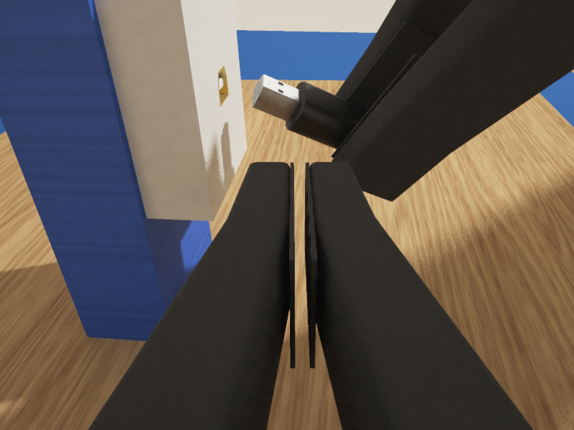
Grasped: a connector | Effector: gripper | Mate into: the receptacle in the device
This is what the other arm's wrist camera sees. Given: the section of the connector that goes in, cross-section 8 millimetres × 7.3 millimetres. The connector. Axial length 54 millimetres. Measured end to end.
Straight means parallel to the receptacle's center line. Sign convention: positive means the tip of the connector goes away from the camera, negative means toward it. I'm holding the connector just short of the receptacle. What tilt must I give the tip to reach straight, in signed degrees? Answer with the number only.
25
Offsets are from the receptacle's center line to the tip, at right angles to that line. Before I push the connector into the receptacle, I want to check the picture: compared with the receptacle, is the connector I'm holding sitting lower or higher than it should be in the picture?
lower
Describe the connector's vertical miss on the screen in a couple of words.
Too far down
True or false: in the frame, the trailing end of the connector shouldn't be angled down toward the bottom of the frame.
True
